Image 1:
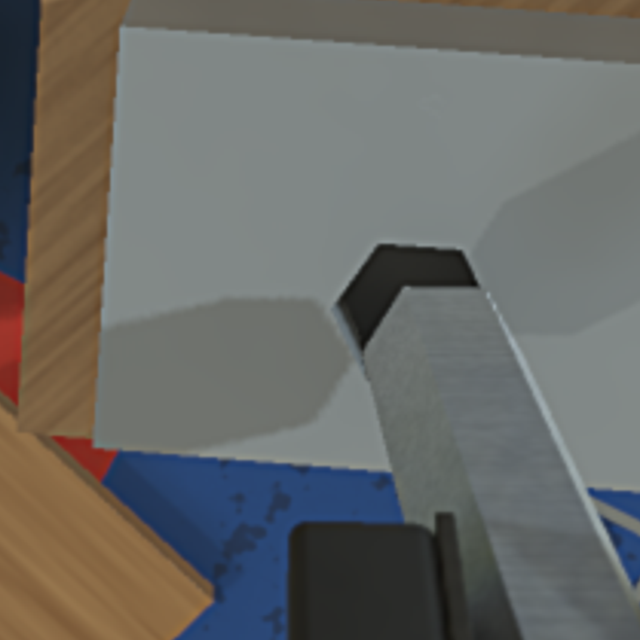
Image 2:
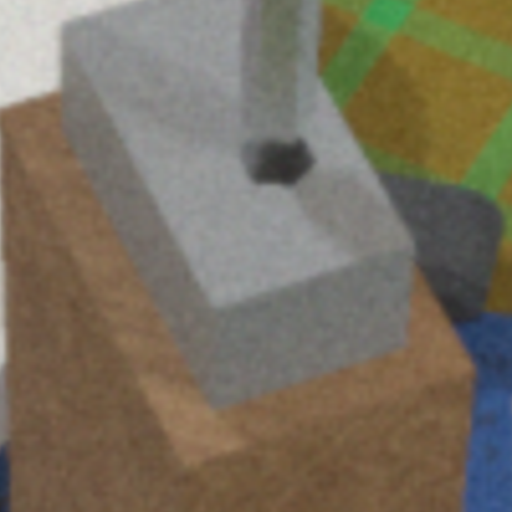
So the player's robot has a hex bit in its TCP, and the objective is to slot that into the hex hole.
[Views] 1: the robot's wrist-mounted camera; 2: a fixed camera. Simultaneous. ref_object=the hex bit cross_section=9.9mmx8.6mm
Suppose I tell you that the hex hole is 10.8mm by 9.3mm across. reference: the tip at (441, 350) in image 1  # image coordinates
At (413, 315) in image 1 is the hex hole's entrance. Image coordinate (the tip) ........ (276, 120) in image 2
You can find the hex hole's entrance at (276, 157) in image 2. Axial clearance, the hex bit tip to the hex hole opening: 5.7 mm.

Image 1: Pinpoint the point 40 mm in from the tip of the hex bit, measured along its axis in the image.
(541, 628)
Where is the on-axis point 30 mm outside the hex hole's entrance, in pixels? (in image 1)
(452, 474)
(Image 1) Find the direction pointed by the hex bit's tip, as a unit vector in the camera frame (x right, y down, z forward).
[0.02, -0.23, 0.97]
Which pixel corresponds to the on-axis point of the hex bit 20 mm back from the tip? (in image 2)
(281, 11)
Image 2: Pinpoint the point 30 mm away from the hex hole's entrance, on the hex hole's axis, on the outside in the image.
(281, 2)
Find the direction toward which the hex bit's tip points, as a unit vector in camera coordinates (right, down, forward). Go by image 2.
[-0.03, 0.58, 0.81]
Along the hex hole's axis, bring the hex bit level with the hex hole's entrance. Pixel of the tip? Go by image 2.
(275, 149)
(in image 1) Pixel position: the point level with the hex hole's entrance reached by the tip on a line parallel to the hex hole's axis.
(434, 325)
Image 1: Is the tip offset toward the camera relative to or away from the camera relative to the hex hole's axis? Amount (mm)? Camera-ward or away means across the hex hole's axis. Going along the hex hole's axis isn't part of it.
Away, 0.9 mm
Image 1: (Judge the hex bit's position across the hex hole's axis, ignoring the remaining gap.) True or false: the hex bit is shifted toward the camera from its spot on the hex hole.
False
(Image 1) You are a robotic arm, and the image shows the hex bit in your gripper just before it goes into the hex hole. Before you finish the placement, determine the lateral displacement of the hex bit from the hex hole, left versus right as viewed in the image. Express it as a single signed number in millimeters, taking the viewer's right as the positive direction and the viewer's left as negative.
+1.1 mm
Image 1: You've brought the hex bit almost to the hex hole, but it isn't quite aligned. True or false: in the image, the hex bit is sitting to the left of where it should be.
False
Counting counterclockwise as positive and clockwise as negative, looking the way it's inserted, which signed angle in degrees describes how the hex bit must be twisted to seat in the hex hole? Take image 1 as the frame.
-4°
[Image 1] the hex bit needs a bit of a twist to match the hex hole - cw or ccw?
cw
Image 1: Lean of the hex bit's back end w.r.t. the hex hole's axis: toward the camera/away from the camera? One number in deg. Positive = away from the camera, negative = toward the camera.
2
